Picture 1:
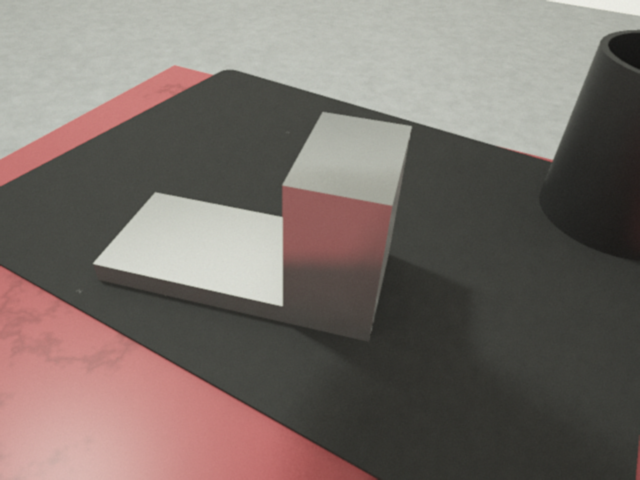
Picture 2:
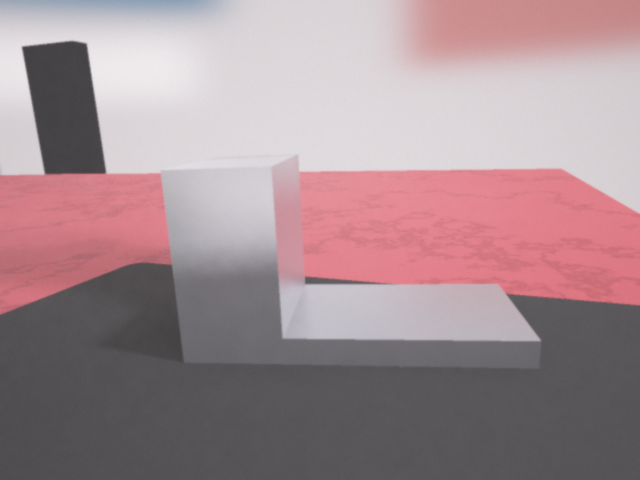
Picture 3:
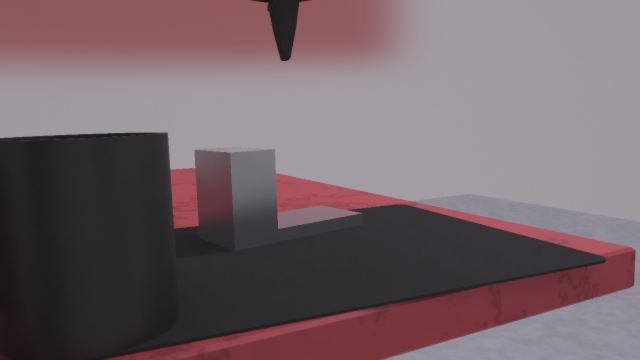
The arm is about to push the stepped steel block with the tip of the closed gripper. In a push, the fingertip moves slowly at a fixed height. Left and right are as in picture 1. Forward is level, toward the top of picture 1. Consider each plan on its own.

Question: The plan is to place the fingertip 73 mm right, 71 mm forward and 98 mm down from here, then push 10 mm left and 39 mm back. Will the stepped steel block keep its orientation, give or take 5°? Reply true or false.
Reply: true

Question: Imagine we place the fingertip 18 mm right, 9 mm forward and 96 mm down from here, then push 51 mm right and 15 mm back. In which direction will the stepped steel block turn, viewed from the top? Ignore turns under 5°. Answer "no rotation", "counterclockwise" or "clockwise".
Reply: counterclockwise

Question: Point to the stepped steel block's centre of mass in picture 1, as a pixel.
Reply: (309, 232)

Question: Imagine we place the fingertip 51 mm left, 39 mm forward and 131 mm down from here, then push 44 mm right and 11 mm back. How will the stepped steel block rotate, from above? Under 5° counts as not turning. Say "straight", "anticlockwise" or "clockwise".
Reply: straight

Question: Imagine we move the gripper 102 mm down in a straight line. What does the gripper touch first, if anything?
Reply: Nothing
